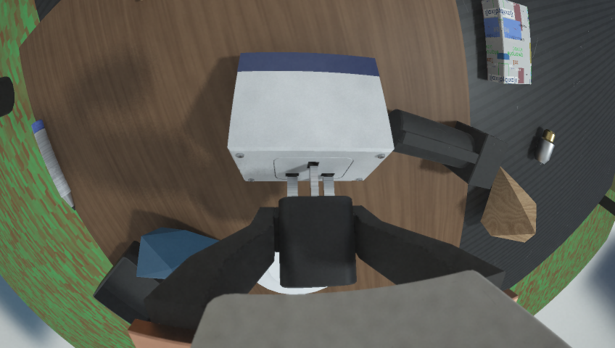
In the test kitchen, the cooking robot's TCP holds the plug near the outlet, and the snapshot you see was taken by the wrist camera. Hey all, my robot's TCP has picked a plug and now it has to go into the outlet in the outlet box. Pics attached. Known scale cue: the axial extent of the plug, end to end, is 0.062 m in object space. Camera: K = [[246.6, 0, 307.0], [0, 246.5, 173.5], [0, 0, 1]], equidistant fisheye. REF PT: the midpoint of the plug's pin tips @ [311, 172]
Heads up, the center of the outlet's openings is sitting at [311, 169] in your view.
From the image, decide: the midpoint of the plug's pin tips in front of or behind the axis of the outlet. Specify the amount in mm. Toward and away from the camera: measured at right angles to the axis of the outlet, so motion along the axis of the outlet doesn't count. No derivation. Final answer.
0.2 mm in front

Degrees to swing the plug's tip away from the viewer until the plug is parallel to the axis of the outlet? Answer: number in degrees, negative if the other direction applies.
-0.1

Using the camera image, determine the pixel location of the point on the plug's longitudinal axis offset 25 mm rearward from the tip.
[313, 215]

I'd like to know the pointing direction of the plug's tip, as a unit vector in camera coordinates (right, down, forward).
[-0.03, -0.95, 0.32]

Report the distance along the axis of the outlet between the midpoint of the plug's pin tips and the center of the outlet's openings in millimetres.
1.6 mm

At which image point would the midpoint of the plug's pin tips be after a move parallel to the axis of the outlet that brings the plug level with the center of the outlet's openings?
[311, 169]
